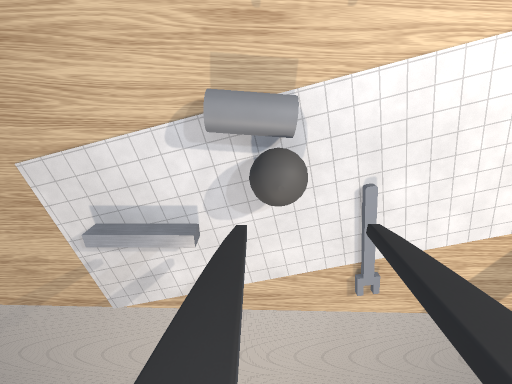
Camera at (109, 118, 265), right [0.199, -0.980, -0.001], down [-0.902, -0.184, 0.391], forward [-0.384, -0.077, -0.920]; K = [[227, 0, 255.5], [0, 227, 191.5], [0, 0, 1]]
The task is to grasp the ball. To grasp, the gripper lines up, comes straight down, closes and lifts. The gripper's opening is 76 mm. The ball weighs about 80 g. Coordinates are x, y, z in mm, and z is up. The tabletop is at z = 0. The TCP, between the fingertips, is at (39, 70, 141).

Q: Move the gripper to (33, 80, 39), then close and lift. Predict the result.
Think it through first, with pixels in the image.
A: Open fingertips: (240, 179) and (312, 178)
Their height above the table: 39 mm
Way in: clear.
The fingers overlap it by 25 mm from their tips.
Width at the pads: 60 mm
Once gripped, the pads press on it about 10° from head-on.
Weight: about 80 g
Center of mass: (278, 177), 2 mm horizontally from the middle of where it's gripped
The pads can hold that.
Answer: It's held firmly, and lifts cleanly.

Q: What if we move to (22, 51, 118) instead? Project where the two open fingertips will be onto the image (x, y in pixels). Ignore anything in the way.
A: (269, 235) and (368, 234)

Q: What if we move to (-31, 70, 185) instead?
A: (222, 370) and (353, 370)
